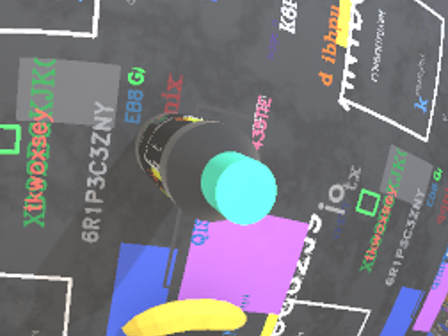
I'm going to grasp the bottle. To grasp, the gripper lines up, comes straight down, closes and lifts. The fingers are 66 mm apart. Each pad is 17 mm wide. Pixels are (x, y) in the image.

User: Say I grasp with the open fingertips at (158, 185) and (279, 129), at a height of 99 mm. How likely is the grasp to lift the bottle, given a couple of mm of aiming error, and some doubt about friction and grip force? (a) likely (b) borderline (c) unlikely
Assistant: b
